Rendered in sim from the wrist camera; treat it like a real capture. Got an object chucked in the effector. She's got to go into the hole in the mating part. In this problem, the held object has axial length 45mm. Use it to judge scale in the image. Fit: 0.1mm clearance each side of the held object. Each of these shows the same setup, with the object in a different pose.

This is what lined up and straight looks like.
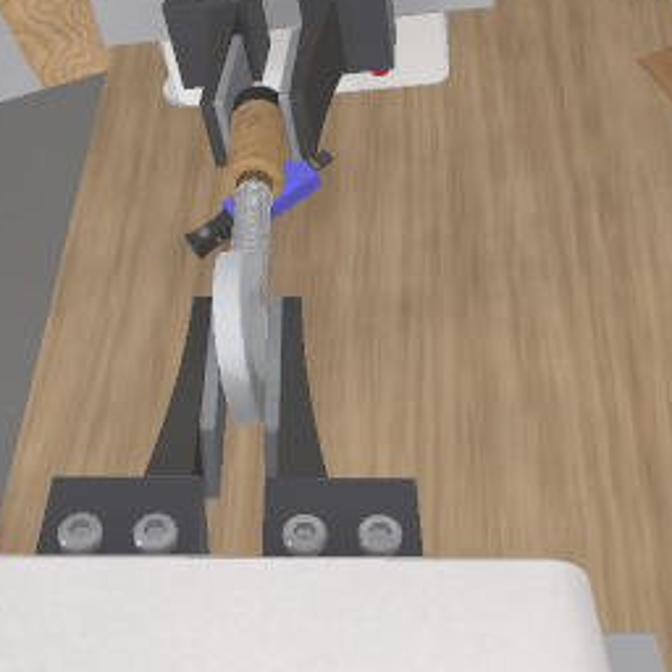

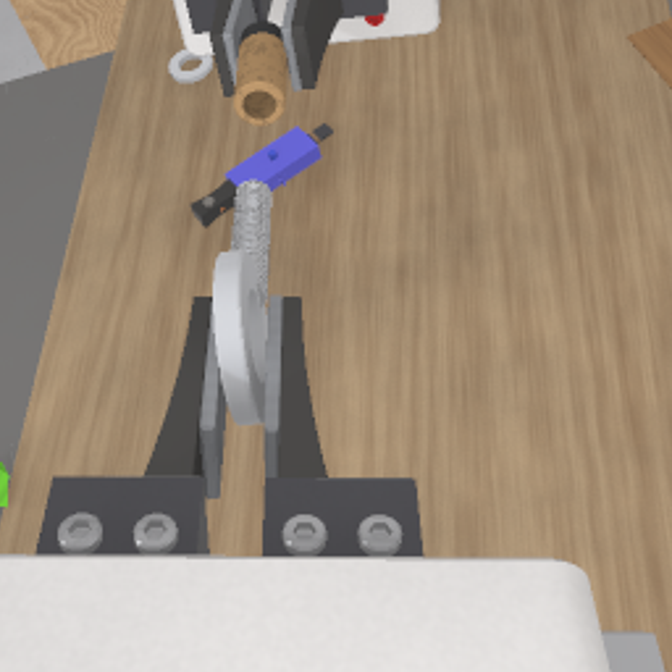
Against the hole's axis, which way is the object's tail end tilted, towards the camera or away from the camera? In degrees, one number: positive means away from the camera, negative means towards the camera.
0

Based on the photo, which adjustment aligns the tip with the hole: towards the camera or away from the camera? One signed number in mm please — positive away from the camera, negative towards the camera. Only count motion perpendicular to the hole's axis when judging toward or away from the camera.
0.0

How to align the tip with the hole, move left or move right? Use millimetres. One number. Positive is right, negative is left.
0.0

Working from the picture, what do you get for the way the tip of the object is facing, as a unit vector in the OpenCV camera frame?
[0.01, -0.61, 0.79]

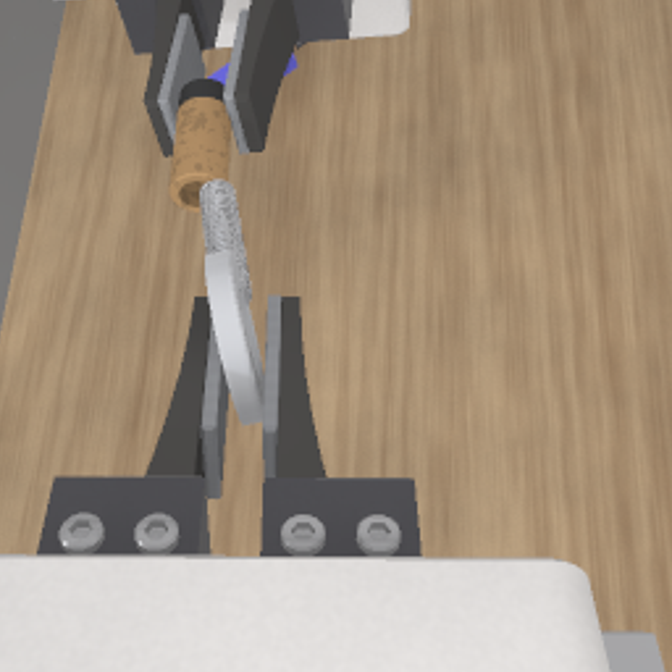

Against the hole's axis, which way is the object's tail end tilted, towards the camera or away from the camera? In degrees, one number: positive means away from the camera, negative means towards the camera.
-10

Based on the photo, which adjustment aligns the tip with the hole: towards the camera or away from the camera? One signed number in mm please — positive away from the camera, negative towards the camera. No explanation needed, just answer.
1.5

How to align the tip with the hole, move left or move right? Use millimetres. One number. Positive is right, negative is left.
-3.1

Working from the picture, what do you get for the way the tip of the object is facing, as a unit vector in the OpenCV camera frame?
[-0.14, -0.61, 0.78]

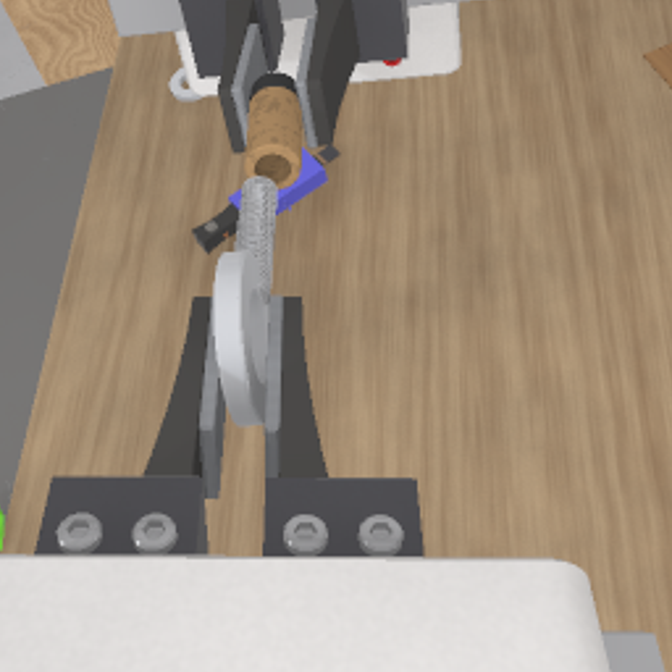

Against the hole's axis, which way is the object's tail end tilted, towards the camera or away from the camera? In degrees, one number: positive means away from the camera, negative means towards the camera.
2

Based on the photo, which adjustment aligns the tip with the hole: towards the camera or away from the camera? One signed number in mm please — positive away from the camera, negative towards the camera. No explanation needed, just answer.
0.1

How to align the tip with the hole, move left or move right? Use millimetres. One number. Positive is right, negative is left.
2.0

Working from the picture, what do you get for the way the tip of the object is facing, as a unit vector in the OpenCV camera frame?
[0.03, -0.63, 0.78]

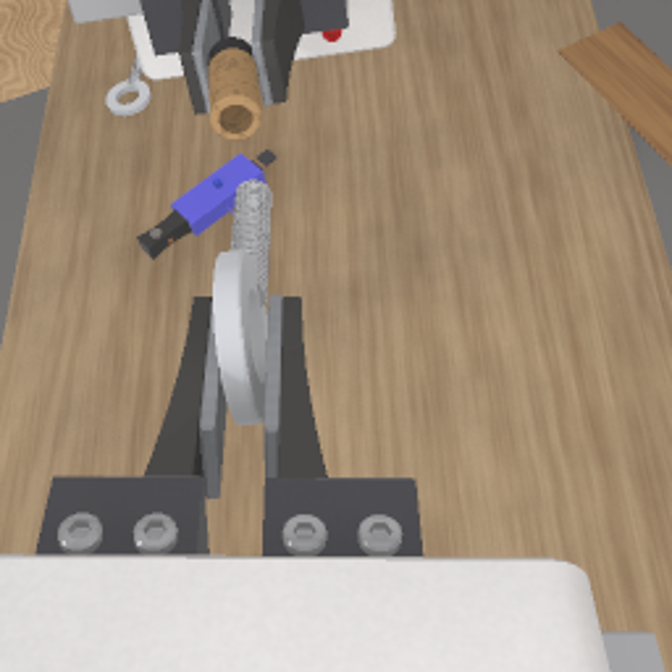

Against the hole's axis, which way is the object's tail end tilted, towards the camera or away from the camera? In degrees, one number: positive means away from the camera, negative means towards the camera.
2

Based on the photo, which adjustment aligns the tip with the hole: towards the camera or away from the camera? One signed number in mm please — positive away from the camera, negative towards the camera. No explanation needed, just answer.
0.8

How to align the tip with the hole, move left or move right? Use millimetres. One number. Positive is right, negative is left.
-2.2

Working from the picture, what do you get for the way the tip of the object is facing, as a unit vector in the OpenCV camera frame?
[0.01, -0.61, 0.79]

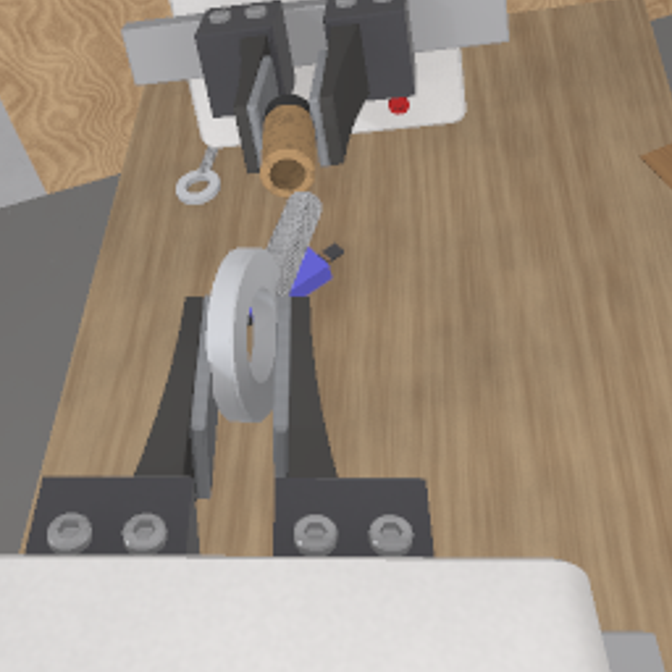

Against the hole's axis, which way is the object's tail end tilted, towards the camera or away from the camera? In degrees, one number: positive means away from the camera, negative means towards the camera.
4

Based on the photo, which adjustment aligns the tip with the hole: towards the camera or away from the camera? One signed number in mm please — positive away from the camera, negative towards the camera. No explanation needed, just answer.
-0.1

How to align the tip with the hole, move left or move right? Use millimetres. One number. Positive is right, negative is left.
-3.0

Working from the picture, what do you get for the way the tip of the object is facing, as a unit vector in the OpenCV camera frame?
[0.24, -0.54, 0.81]

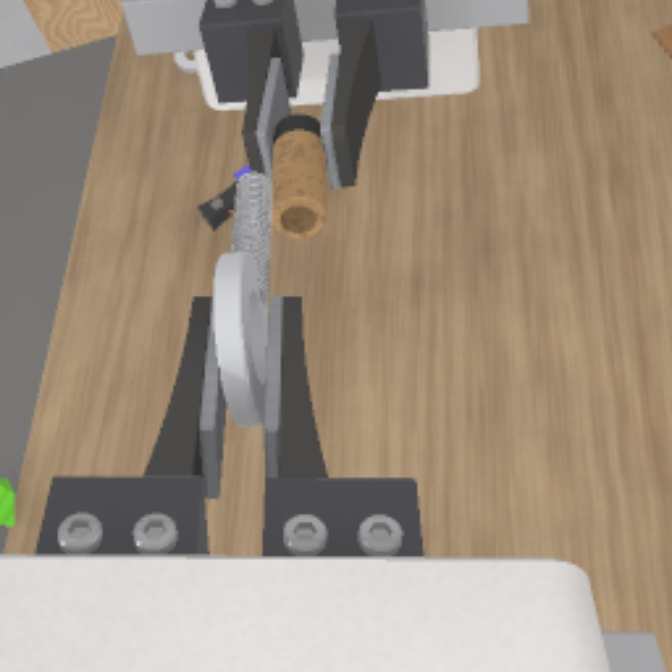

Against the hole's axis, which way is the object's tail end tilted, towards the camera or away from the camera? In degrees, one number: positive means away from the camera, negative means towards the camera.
0

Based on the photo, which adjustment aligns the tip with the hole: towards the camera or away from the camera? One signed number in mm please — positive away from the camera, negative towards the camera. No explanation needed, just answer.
8.2

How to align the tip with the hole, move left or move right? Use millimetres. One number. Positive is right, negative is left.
7.5

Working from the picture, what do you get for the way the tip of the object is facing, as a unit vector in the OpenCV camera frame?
[0.01, -0.66, 0.76]
